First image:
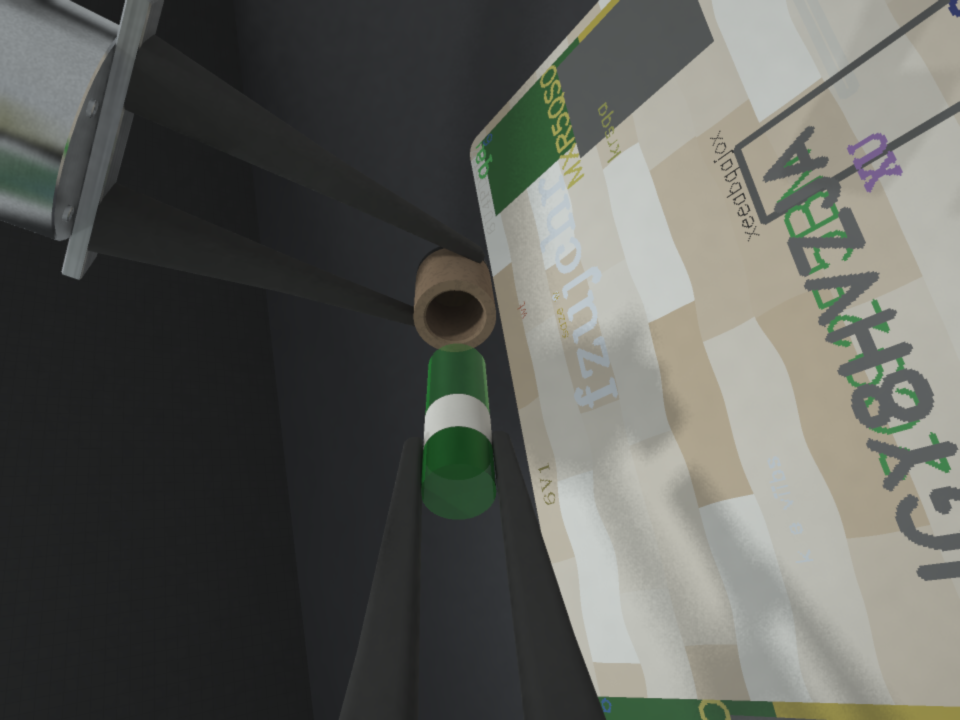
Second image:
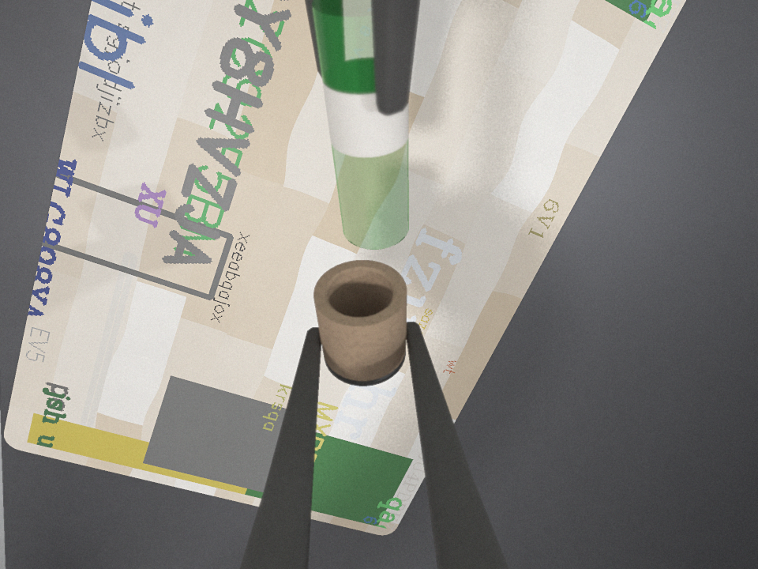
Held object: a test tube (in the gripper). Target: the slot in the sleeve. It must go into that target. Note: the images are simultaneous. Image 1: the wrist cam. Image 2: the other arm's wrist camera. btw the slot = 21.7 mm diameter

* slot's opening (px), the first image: (455, 317)
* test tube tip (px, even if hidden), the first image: (457, 366)
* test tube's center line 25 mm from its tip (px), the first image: (457, 409)
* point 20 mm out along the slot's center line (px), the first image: (456, 346)
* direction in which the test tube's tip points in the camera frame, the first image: [-0.04, -0.53, 0.85]
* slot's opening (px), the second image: (360, 290)
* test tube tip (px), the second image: (376, 229)
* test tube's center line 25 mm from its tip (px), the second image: (370, 156)
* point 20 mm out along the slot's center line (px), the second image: (356, 243)
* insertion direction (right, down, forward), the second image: [0.03, 0.71, 0.70]
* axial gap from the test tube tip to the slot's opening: 21.9 mm
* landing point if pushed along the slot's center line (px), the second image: (378, 282)
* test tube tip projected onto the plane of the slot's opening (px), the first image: (455, 333)
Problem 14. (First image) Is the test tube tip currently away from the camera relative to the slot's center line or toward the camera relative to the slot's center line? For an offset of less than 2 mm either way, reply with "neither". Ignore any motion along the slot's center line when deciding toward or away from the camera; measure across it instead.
away
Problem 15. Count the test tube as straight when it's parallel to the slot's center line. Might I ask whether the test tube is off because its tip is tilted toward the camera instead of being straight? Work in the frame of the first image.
No
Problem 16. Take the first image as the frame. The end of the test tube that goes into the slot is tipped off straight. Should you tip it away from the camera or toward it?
toward
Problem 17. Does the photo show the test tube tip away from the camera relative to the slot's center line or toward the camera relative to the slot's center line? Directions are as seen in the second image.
away
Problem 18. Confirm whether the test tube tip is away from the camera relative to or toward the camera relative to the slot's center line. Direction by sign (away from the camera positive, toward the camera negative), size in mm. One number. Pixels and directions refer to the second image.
3.5
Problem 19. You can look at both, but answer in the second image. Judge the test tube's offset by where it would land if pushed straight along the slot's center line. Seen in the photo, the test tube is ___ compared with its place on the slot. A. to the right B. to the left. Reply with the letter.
A
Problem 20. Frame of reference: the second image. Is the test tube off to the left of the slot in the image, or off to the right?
It's off to the right.
